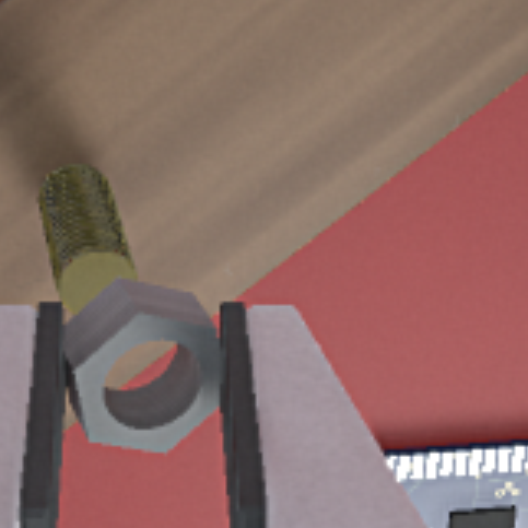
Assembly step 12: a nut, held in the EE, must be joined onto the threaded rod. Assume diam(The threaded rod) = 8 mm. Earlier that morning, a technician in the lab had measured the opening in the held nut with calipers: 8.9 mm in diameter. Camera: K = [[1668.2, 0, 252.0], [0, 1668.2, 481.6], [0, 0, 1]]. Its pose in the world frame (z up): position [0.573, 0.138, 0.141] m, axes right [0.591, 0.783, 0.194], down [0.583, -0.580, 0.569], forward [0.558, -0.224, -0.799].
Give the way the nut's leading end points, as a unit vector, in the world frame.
[-0.10, -0.12, -0.99]
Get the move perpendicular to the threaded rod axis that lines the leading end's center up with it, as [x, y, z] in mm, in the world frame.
[-0.1, -1.6, 0.0]
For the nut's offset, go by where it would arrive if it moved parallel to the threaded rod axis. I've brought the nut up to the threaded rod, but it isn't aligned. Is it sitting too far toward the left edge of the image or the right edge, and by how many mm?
The right edge, 1.5 mm
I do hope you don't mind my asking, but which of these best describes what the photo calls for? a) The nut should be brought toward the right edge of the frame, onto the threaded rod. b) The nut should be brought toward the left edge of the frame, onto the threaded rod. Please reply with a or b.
b
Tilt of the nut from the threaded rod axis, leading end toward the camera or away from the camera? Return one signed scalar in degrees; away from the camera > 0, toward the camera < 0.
-2
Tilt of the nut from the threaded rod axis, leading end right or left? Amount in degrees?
Left, 9 degrees
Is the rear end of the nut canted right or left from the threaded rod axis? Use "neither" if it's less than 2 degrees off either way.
Right
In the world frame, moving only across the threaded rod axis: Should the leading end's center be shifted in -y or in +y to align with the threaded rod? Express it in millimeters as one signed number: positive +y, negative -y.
-1.6
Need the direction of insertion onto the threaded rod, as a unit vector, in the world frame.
[0.00, 0.00, -1.00]
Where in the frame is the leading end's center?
(130, 346)
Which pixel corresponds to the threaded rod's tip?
(97, 285)
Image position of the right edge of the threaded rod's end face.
(136, 276)
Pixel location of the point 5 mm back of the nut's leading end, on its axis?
(146, 375)
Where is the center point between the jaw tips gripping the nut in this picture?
(142, 345)
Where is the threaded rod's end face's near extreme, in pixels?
(88, 251)
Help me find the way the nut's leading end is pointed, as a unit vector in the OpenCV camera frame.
[-0.34, -0.55, 0.76]
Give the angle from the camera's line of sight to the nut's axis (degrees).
34 degrees
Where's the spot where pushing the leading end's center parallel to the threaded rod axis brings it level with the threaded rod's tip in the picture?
(111, 276)
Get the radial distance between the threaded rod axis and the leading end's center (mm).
1.6 mm
